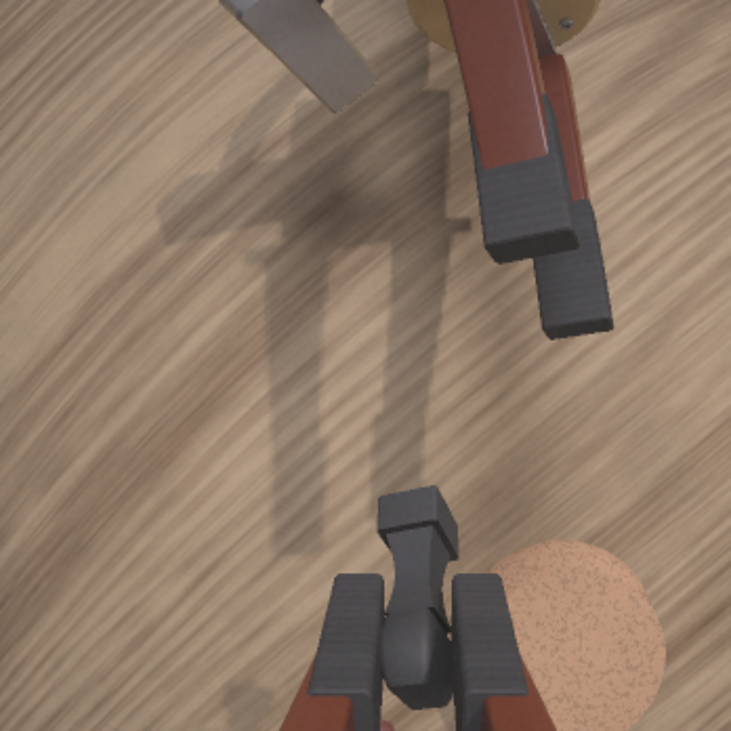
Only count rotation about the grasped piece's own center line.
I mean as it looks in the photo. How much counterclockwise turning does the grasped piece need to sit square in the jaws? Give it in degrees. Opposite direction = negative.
-19
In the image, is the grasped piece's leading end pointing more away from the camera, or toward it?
Away
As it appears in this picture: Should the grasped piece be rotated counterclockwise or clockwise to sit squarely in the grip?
Clockwise
